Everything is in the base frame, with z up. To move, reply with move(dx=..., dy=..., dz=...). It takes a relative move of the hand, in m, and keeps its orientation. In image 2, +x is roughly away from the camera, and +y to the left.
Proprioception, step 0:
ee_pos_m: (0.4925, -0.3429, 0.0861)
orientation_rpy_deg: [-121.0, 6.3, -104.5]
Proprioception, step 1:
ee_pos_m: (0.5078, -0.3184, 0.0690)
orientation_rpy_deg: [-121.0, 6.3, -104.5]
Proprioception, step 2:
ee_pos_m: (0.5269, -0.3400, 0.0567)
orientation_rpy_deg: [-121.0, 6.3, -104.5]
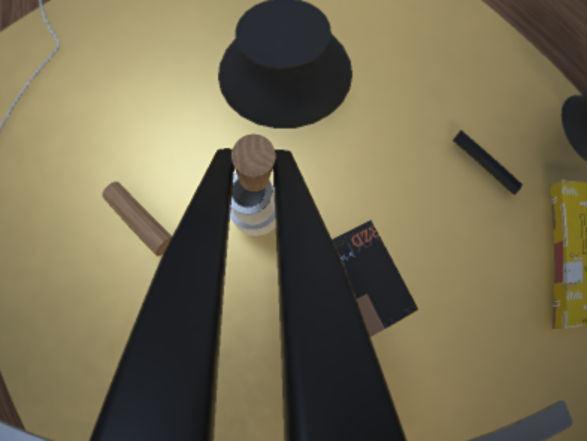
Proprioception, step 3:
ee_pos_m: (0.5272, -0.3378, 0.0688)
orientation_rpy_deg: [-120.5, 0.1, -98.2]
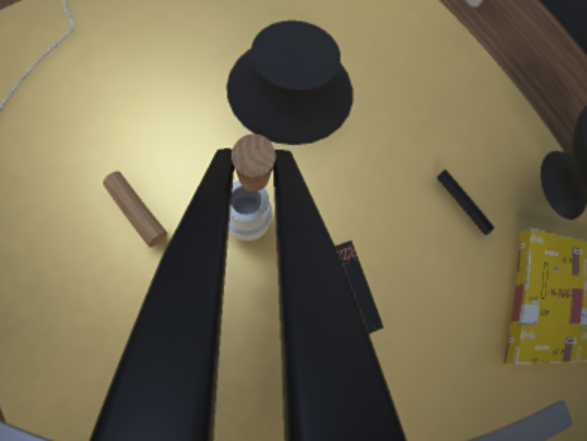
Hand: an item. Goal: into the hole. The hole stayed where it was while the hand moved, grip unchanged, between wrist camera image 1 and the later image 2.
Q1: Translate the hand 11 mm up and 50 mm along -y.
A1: move(dx=0.0000, dy=-0.0500, dz=0.0110)
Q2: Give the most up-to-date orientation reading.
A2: [-120.5, 0.1, -98.2]
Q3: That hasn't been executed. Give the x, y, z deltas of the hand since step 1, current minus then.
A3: (0.0194, -0.0194, -0.0002)
